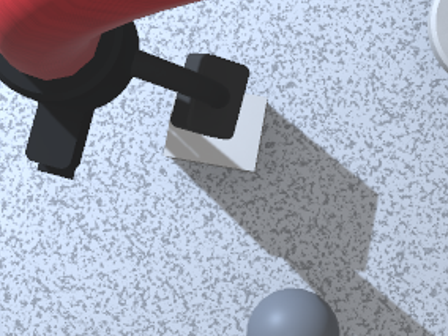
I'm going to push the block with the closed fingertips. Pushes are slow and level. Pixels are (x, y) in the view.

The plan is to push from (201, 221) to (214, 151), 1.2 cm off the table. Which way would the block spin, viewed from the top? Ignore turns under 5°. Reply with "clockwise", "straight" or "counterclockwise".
straight
